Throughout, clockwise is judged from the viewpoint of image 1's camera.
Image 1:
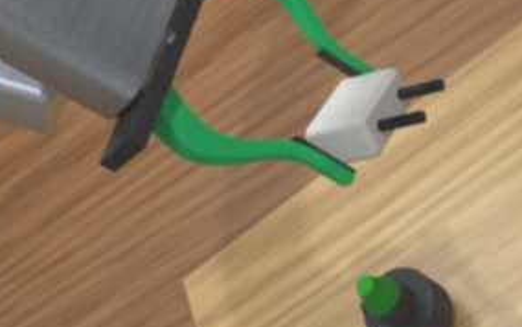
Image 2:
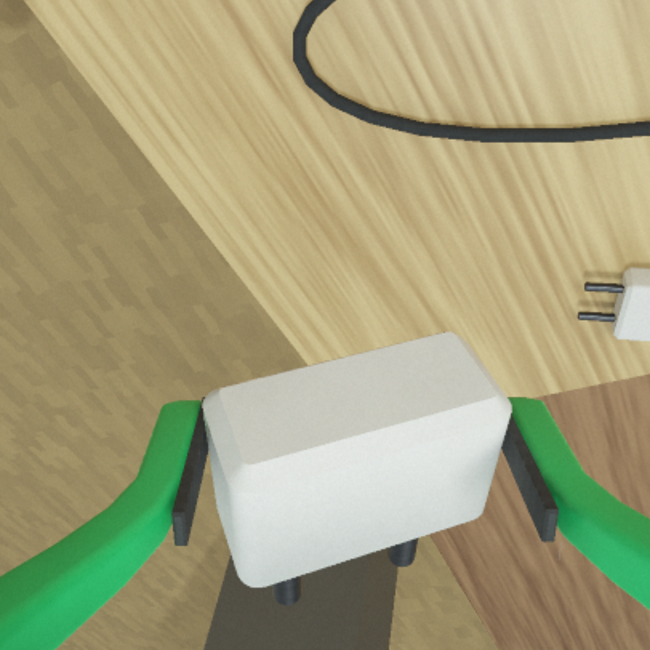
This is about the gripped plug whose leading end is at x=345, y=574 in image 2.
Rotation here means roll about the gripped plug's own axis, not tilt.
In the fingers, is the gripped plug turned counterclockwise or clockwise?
clockwise
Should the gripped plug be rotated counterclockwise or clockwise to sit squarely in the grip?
counterclockwise
